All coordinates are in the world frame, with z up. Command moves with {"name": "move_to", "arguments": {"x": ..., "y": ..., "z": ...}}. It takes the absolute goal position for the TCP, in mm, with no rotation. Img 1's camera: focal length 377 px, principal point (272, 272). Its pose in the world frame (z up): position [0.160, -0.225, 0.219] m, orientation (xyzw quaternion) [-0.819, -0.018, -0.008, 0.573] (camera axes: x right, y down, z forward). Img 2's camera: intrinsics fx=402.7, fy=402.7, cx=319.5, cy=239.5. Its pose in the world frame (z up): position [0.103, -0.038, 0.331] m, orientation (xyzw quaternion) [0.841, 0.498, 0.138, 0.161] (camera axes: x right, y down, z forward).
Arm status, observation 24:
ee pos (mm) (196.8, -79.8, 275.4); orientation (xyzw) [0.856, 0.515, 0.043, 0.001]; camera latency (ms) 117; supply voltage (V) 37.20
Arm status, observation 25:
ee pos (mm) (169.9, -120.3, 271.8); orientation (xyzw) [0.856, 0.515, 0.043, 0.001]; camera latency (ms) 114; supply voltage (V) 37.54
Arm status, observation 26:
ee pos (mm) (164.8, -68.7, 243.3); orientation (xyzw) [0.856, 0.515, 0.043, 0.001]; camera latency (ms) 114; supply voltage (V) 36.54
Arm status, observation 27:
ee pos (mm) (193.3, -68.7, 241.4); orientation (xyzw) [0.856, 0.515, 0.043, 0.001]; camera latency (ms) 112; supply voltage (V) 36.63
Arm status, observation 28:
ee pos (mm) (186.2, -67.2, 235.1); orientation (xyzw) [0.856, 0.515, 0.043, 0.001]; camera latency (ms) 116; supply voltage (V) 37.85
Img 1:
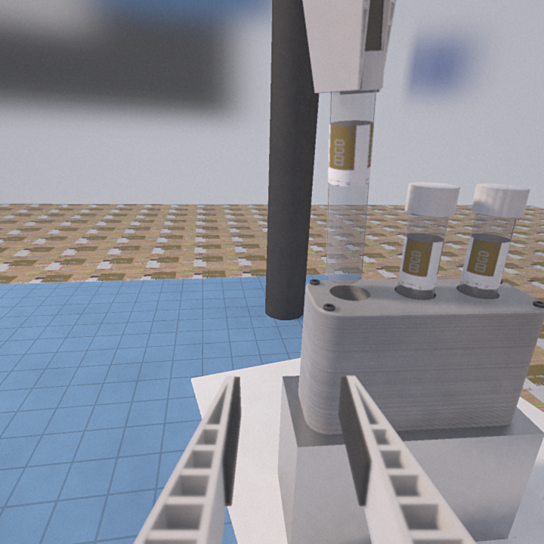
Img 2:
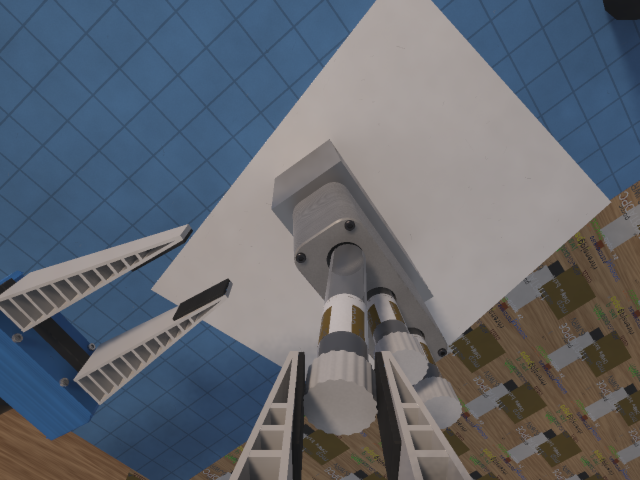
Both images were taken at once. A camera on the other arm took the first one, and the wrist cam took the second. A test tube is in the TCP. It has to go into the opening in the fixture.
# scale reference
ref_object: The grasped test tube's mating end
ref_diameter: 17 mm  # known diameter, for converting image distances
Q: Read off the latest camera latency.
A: 116 ms

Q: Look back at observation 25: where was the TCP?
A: (169.9, -120.3, 271.8)

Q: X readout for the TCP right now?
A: 186.2

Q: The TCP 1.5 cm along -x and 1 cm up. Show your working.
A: Now at (186.2, -67.2, 235.1)
Move by (-15.0, 0.0, 10.0)
x: 186.2 - 15.0 = 171.2
y: -67.2 + 0.0 = -67.2
z: 235.1 + 10.0 = 245.1
Answer: {"name": "move_to", "arguments": {"x": 171.2, "y": -67.2, "z": 245.1}}
